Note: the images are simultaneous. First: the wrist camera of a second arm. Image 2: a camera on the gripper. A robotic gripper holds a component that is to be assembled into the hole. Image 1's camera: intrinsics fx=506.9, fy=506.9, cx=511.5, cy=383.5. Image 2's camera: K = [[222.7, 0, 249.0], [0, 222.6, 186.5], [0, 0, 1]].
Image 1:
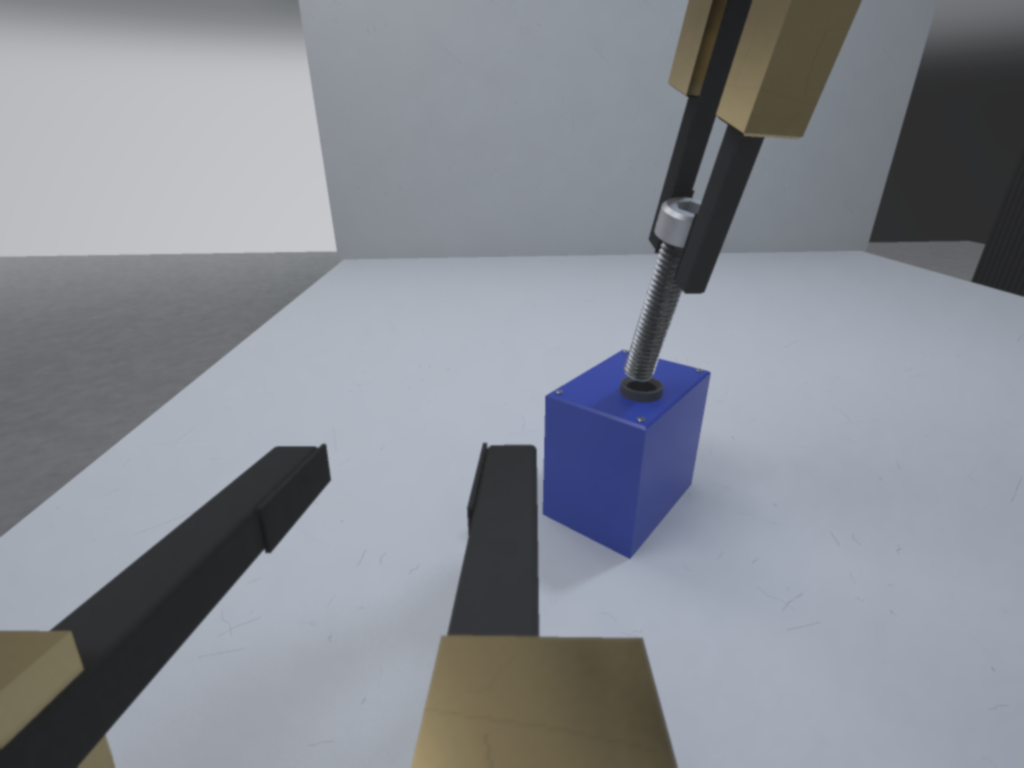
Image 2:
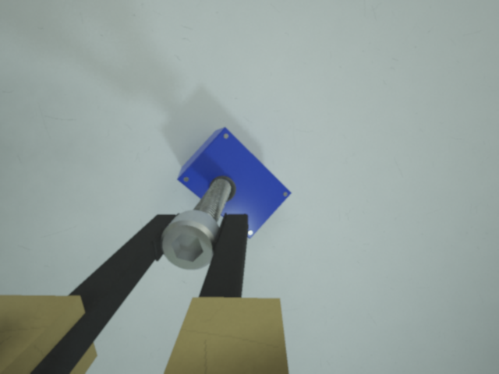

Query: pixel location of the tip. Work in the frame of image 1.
(638, 372)
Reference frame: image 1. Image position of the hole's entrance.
(641, 383)
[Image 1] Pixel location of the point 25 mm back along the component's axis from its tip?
(650, 335)
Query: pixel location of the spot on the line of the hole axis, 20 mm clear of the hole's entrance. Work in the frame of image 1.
(645, 349)
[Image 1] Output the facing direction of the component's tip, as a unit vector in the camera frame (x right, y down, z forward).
[-0.09, 0.75, 0.66]
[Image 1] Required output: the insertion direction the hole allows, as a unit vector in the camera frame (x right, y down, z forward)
[0.01, 0.90, 0.43]
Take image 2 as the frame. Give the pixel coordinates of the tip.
(221, 187)
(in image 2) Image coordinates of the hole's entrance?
(223, 189)
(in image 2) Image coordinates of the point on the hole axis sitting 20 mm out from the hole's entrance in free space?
(226, 195)
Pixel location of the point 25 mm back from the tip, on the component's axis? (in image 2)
(215, 197)
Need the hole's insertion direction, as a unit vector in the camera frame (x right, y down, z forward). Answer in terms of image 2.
[-0.24, -0.21, 0.95]
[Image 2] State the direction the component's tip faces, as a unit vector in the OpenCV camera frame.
[0.04, -0.28, 0.96]
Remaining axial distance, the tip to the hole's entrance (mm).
7.8 mm
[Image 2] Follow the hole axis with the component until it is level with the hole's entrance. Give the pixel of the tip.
(220, 185)
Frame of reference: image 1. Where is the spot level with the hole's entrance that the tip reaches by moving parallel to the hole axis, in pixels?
(636, 385)
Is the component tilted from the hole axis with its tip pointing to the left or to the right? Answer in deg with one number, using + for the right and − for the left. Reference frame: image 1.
-9.4
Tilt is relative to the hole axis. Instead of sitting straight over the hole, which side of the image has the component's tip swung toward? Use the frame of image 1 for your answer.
Left
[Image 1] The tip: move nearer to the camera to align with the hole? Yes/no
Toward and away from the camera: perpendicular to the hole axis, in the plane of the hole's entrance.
No
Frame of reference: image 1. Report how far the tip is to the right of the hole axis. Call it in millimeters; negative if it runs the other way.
-2.7
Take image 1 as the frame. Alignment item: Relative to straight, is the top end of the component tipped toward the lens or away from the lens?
The top end is tipped 14.1° toward the lens.
